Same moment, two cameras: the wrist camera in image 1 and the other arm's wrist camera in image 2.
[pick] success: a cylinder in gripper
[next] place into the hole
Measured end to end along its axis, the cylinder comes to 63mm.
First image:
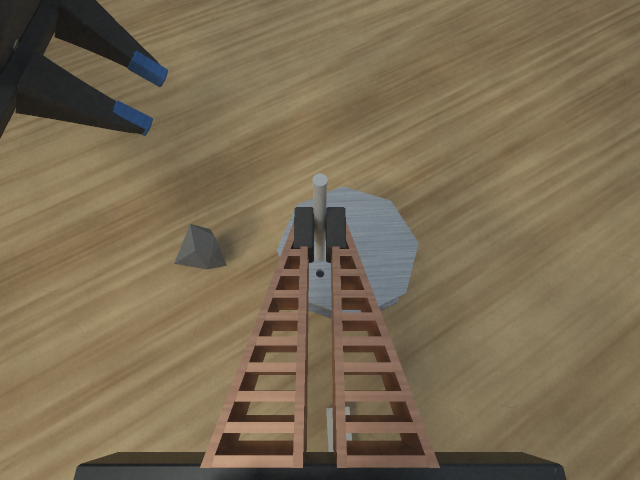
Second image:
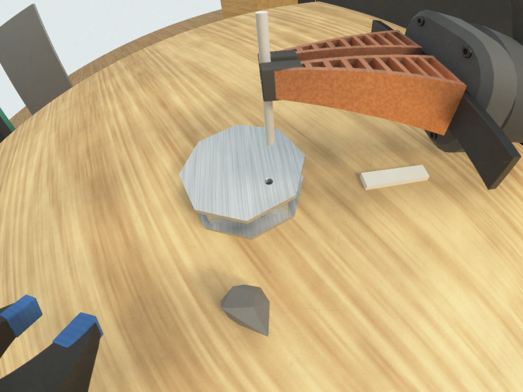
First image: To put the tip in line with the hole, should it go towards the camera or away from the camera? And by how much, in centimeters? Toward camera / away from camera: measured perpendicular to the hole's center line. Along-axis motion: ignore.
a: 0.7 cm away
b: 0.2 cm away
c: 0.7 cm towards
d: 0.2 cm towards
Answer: b
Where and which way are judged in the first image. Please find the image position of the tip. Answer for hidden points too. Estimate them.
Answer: (319,257)
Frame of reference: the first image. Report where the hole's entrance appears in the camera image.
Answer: (320,273)
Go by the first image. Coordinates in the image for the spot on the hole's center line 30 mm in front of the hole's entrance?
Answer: (320,252)
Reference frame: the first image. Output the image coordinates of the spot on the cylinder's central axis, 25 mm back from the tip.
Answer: (319,234)
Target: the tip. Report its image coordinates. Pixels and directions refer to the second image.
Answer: (270,142)
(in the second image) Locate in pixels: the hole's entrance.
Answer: (268,181)
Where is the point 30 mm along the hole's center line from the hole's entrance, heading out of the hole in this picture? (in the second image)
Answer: (265,143)
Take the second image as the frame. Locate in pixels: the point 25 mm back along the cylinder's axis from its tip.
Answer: (267,99)
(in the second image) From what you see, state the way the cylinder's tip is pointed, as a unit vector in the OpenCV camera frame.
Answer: [0.07, 0.57, 0.82]
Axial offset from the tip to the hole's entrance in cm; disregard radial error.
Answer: 3.0 cm
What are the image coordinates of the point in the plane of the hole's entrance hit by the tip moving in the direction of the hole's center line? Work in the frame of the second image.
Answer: (272,181)
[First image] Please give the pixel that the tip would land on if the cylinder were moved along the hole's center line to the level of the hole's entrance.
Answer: (319,277)
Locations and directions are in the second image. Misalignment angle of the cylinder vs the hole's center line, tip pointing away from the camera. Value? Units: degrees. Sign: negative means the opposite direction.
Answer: 0.0
